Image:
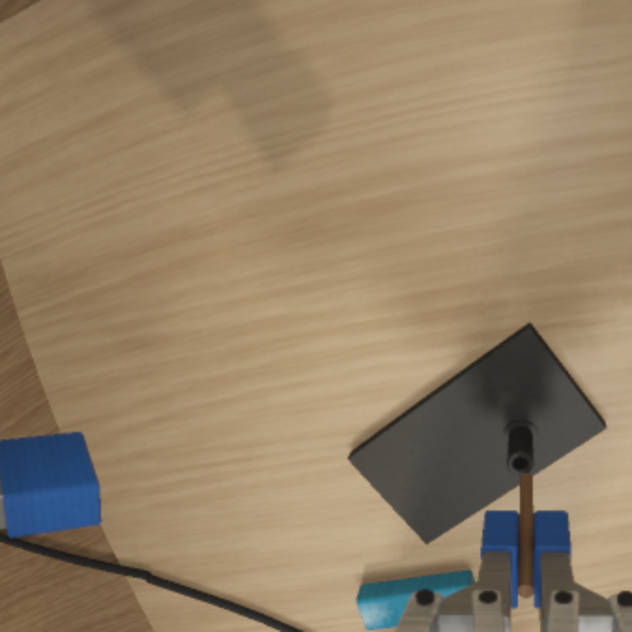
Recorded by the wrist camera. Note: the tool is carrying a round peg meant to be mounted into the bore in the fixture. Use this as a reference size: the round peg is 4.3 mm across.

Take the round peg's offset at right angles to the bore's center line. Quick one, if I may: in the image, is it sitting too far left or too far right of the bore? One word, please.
right
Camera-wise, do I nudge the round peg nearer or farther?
nearer
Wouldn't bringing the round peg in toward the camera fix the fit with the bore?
Yes
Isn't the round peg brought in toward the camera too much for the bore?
No
